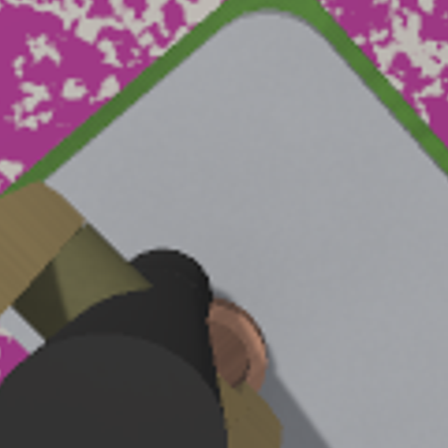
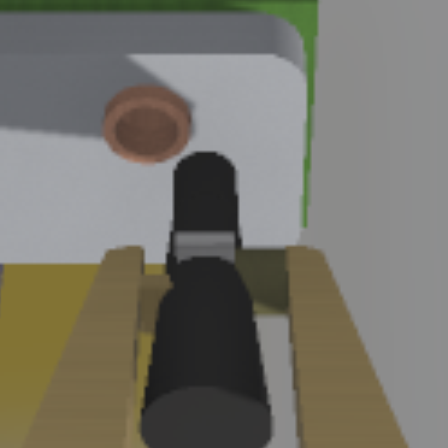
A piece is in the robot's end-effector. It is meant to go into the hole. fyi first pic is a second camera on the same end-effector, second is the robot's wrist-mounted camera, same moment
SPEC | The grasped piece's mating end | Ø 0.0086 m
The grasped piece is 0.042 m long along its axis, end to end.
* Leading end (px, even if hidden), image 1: (163, 294)
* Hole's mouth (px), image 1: (201, 364)
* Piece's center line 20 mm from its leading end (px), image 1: (140, 354)
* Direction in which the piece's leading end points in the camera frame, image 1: [-0.19, -0.19, 0.96]
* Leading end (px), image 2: (205, 173)
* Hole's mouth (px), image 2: (146, 131)
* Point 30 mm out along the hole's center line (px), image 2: (138, 295)
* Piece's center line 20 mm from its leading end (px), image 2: (205, 282)
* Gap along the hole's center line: 5 mm
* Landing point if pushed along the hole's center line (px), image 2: (205, 149)
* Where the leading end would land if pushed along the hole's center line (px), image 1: (167, 281)

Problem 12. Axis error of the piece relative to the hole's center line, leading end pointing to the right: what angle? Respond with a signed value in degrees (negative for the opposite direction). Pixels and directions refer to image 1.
0

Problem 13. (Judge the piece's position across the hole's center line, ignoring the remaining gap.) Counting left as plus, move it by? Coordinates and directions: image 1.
-5 mm

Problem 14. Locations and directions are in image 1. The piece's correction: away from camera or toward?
Away from the camera.

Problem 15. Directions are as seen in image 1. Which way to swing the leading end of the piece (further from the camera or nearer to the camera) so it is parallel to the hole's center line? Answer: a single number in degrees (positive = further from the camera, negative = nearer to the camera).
0
